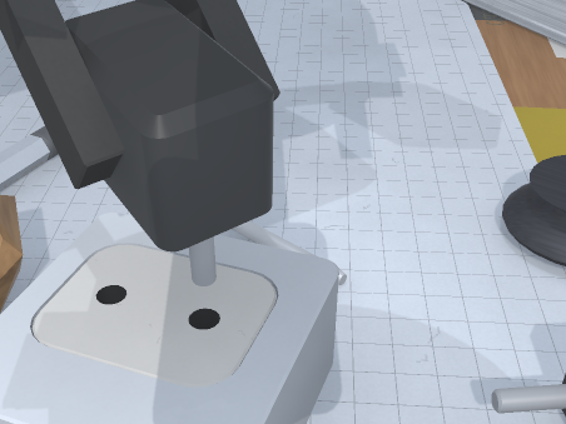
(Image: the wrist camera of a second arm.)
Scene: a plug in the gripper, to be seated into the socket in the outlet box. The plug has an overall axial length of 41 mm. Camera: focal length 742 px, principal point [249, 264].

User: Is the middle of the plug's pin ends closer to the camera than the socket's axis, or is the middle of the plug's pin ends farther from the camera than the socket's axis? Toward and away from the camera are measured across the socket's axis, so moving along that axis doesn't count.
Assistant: Farther
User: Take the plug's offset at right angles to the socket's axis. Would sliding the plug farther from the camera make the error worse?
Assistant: Yes
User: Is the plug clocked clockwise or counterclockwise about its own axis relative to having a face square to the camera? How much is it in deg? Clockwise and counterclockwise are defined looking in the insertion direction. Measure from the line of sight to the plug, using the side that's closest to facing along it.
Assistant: 24.1° counterclockwise
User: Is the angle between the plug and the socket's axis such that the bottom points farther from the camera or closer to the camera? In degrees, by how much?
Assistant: 7.7° farther
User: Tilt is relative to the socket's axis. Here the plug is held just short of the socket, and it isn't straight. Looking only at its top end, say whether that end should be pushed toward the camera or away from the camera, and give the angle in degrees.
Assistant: Away from the camera, 7.7°
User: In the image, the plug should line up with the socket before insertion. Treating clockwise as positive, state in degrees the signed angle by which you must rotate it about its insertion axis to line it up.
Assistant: -35.6°
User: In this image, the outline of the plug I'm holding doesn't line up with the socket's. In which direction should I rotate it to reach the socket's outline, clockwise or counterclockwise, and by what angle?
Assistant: Counterclockwise, 35.6°.
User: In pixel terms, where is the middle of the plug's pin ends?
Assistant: [178, 248]
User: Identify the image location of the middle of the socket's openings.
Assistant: [156, 306]
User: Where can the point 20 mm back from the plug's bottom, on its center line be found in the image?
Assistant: [168, 162]
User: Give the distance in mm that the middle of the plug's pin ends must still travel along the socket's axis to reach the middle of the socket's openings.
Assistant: 7 mm
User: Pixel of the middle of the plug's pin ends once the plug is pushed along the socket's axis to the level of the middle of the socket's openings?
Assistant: [181, 276]
